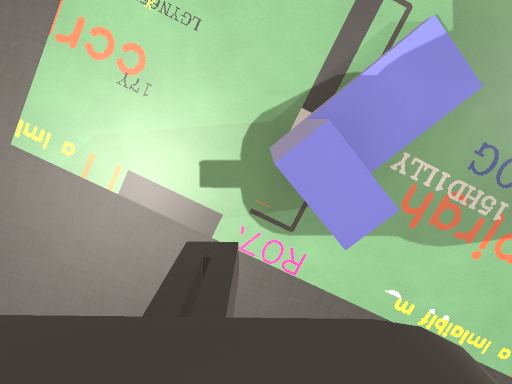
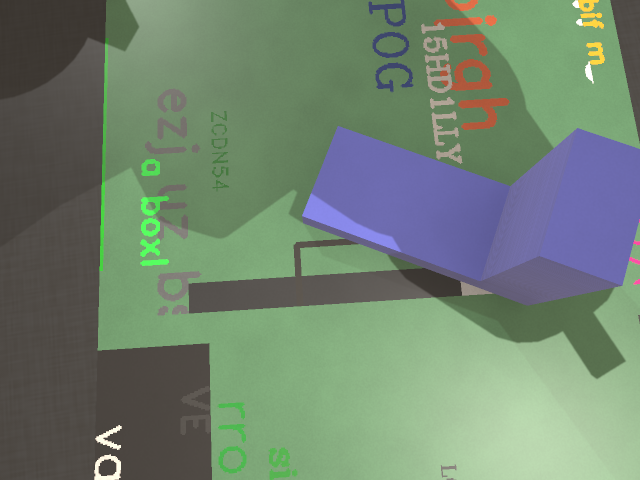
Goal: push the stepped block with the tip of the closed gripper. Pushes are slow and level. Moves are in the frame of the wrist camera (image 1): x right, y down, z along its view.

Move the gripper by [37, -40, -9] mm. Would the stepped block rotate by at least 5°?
Yes.

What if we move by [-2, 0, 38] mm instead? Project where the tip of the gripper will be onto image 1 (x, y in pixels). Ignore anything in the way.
[218, 244]

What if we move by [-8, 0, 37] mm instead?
[206, 244]

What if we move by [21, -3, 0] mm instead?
[268, 250]

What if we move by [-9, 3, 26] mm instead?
[199, 254]
